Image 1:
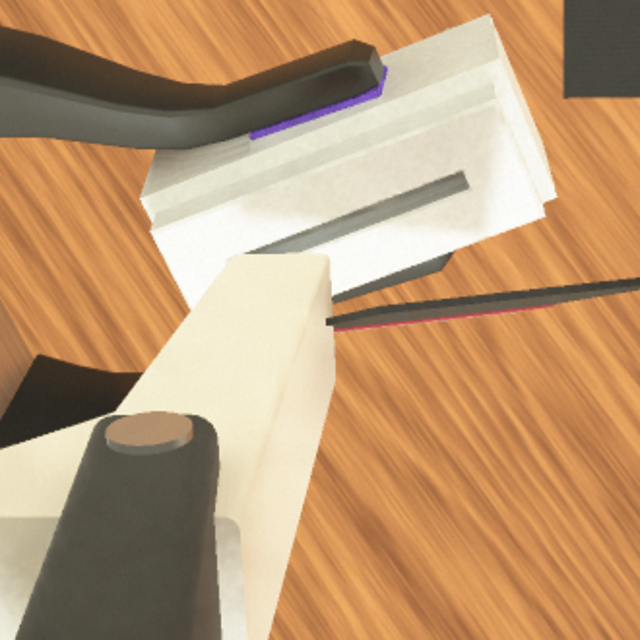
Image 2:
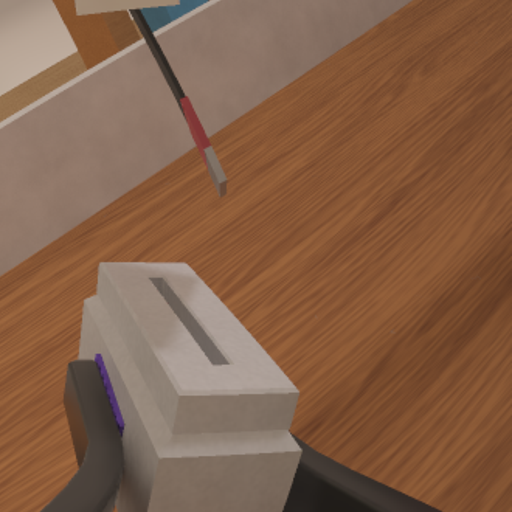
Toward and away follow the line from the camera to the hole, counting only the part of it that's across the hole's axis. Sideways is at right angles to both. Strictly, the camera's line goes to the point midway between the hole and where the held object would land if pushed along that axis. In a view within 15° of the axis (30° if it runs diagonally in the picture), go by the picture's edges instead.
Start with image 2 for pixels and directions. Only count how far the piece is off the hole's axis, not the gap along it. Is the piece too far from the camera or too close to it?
Too far from the camera, by 4.4 mm.
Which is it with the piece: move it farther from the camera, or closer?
Move it closer to the camera, 4.4 mm.
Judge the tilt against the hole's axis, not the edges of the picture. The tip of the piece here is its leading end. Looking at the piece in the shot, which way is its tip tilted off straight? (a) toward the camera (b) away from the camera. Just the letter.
a
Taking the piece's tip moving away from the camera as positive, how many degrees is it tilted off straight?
-17°
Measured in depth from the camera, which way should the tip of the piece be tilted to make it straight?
Away from the camera
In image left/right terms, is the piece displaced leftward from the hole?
No
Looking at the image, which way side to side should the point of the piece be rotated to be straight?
Left
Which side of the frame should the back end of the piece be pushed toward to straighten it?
Right
